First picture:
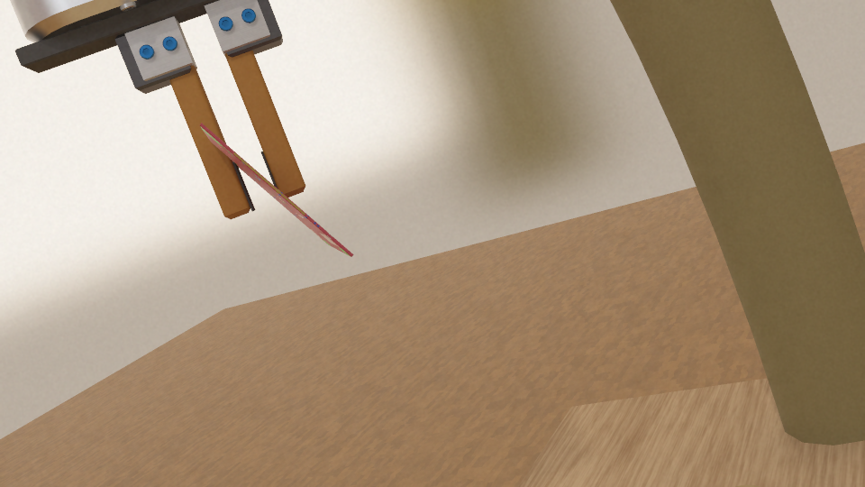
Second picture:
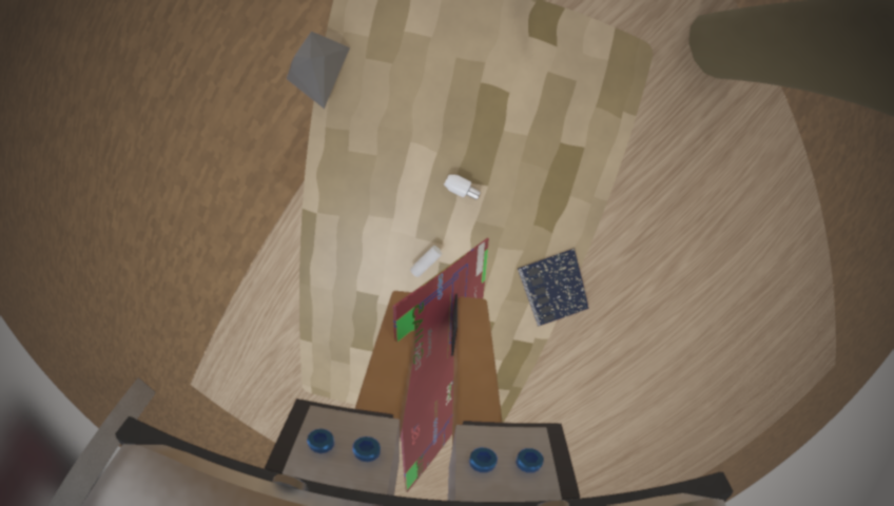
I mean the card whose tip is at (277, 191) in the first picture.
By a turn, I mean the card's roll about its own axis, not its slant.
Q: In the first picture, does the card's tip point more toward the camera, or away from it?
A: toward
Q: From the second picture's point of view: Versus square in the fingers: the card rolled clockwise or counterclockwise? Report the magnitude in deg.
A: 28 deg clockwise
